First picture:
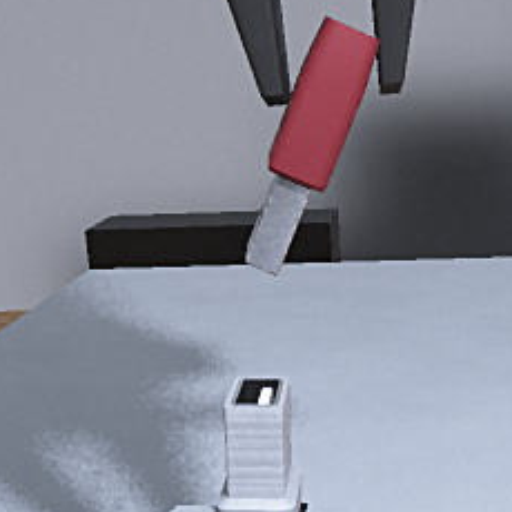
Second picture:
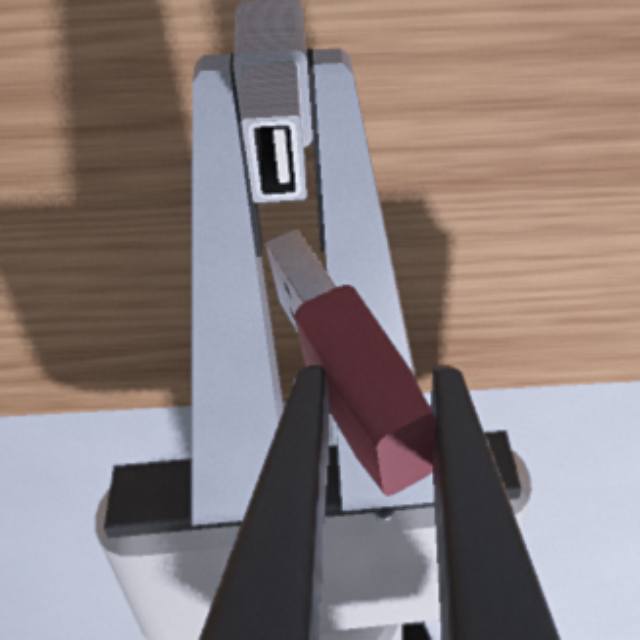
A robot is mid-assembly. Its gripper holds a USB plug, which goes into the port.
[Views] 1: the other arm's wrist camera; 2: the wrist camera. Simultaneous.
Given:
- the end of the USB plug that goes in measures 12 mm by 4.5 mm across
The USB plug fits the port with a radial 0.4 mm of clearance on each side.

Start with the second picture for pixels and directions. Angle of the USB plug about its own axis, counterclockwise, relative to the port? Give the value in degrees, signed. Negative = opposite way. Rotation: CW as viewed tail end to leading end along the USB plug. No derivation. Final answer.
5
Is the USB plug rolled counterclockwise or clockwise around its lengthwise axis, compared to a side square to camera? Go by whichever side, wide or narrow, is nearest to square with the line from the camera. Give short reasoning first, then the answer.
Across its leading end, its midline runs from [272, 272] to [303, 258]
Square to the camera, that would run from [273, 275] to [303, 256]
So it's rolled about 13° clockwise
So: Clockwise
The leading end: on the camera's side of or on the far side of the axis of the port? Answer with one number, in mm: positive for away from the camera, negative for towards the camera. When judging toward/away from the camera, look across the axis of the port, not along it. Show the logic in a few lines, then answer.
The second picture: leading end at [288, 265], port at [275, 160]
The first picture: leading end at [261, 260], port at [258, 391]
Let g be the gap along the axis, d the offset away from the second picture's camera, and s the offset to the right in the second picture
s ≈ 1.3 mm
In the second picture it looks 13.5 mm out along the axis: 0.64 g + 0.77 d - 0.01 s = 13.5
In the first picture it looks 17.3 mm out along the axis: 0.96 g - 0.27 d - 0.04 s = 17.3
Solving: g = 18.7 mm, d = 2.0 mm
So: 2.0
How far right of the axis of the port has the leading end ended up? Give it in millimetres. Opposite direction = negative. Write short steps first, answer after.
Leading end at [288, 265], port at [275, 160]
Gap along the axis ≈ 18.6 mm
Pushed straight in, it lands at [285, 171]
Its miss has a component of 9.4 px right
Scale that way ≈ 6.99 px/mm
Offset = 9.4 / 6.99 = 1.3 mm
So: 1.3
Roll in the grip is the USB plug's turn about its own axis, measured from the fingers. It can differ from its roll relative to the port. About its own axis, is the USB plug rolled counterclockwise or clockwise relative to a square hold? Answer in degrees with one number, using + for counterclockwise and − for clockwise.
5
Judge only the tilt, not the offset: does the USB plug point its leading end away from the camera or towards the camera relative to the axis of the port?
Away
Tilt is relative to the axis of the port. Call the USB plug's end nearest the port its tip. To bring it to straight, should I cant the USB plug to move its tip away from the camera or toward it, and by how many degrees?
Tip toward the camera, 2°
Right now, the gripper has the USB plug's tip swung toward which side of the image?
Left
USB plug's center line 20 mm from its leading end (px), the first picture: [318, 115]
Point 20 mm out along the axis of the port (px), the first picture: [253, 247]
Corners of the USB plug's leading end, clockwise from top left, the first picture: [246, 245], [277, 258], [277, 276], [244, 263]
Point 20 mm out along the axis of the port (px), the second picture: [277, 262]
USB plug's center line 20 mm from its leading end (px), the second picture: [359, 378]
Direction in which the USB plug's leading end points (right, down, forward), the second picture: [-0.48, -0.61, 0.63]
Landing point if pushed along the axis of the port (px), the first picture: [265, 396]
